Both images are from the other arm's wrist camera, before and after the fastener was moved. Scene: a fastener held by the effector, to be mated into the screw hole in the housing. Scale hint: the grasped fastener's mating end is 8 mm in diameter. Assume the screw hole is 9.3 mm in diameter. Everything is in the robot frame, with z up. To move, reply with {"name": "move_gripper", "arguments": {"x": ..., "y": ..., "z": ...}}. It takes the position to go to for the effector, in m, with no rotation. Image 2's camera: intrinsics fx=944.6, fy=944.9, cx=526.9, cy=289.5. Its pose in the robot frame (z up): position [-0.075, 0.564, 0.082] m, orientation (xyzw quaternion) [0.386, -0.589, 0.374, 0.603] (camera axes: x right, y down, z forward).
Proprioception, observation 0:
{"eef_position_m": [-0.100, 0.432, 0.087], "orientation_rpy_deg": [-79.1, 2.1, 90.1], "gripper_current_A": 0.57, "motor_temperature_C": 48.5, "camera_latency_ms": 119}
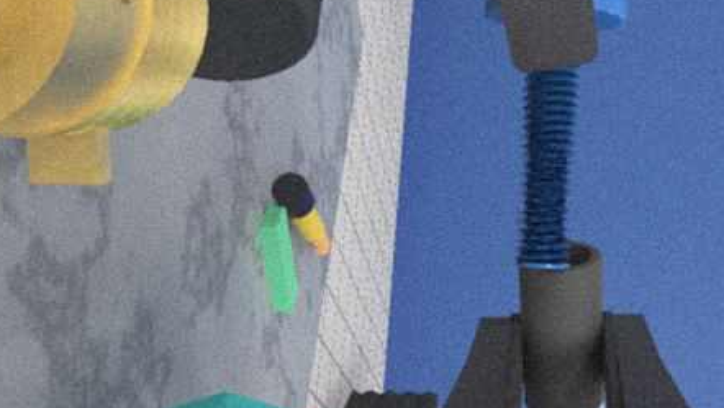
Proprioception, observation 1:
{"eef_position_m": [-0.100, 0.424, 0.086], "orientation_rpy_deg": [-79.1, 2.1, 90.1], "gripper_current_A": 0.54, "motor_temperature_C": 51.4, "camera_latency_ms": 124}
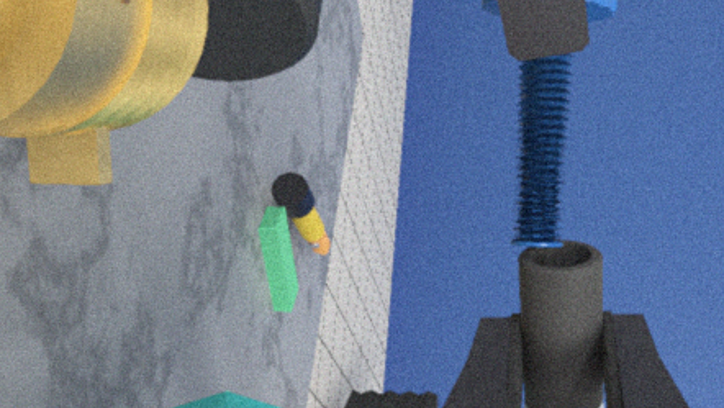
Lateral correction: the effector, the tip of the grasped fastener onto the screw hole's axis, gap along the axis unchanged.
{"name": "move_gripper", "arguments": {"x": -0.100, "y": 0.424, "z": 0.089}}

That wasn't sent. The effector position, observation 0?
[-0.100, 0.432, 0.087]
